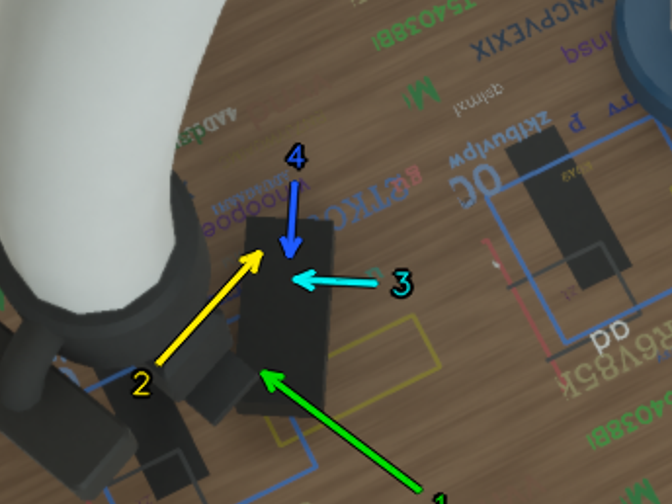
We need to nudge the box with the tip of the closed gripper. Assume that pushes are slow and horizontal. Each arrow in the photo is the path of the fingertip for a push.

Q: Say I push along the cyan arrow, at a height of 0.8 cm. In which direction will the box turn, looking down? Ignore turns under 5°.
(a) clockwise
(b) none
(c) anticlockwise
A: c
